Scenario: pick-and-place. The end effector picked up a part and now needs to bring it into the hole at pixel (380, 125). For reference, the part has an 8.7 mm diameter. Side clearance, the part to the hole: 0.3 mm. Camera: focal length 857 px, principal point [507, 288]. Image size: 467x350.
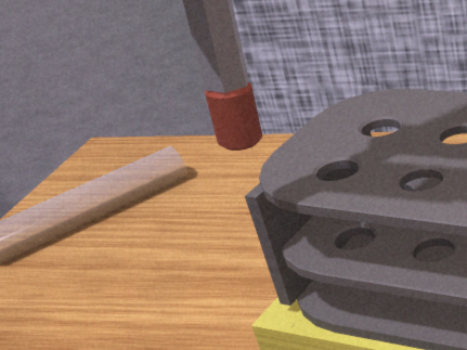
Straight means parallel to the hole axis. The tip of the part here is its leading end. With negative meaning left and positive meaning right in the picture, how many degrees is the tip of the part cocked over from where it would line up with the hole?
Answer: -4°

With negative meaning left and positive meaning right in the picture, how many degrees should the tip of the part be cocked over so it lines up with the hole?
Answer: 4°

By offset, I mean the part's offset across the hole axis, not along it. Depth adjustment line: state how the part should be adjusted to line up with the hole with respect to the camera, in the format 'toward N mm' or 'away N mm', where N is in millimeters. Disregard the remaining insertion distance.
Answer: away 25.8 mm

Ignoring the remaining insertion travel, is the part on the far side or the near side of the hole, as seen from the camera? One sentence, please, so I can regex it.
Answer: It is on the near side.

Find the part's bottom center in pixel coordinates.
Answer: [241, 143]

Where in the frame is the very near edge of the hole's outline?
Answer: [383, 134]

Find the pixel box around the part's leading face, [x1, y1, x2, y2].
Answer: [223, 135, 258, 150]

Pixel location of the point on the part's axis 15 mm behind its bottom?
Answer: [223, 69]

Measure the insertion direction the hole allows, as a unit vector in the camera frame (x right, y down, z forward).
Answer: [0.10, 0.79, 0.60]

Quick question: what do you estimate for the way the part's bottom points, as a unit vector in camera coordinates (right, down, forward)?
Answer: [0.03, 0.81, 0.58]

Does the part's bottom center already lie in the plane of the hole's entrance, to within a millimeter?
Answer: No

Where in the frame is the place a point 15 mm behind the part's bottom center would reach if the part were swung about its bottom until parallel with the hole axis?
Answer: [217, 70]

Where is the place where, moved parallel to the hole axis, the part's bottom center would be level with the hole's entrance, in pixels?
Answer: [261, 207]

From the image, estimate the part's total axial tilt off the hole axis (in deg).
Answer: 4
